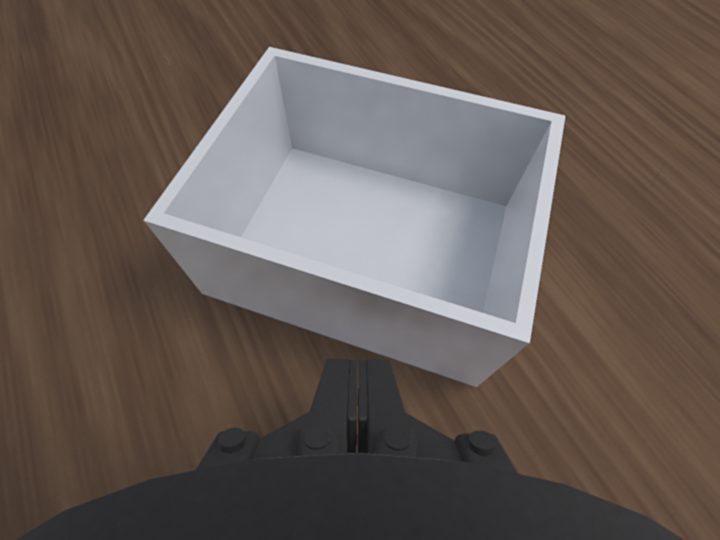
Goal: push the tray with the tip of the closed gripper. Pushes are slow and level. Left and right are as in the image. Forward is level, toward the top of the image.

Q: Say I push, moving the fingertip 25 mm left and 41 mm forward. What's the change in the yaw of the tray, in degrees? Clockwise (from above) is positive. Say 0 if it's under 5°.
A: 16

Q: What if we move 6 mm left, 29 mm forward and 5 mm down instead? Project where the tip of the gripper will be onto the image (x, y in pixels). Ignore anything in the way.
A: (336, 286)

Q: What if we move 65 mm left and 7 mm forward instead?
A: (107, 352)

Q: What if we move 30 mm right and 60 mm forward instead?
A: (451, 192)

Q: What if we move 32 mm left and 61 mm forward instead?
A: (259, 190)

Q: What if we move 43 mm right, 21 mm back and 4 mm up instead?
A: (552, 475)

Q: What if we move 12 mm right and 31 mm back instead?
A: (411, 525)
